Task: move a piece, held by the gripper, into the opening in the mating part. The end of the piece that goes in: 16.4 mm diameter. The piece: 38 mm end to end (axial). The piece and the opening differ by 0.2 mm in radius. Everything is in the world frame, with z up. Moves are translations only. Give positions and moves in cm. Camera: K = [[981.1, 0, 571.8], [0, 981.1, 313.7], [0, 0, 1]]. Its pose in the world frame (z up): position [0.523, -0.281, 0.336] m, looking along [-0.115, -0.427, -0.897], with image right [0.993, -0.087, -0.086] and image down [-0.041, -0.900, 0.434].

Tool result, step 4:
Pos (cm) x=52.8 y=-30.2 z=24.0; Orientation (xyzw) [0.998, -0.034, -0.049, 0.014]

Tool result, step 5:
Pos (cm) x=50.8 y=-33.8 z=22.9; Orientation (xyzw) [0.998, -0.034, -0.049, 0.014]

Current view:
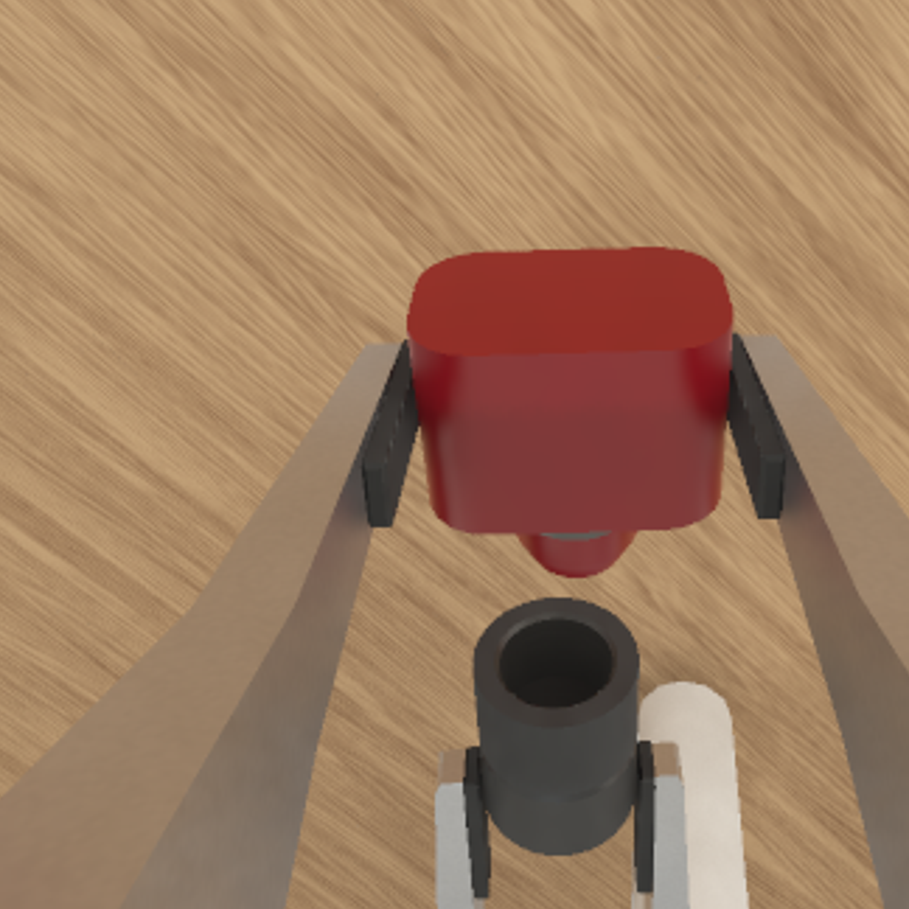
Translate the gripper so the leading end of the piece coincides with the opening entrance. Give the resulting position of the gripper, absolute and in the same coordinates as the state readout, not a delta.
x=50.3 y=-36.1 z=22.6
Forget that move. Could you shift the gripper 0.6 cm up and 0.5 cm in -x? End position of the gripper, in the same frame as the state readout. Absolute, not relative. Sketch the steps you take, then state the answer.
Now at x=50.8 y=-33.8 z=22.9
Move by x=-0.5 y=0.0 z=0.6
x: 50.8 - 0.5 = 50.3
y: -33.8 + 0.0 = -33.8
z: 22.9 + 0.6 = 23.5
So: x=50.3 y=-33.8 z=23.5
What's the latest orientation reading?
[0.998, -0.034, -0.049, 0.014]
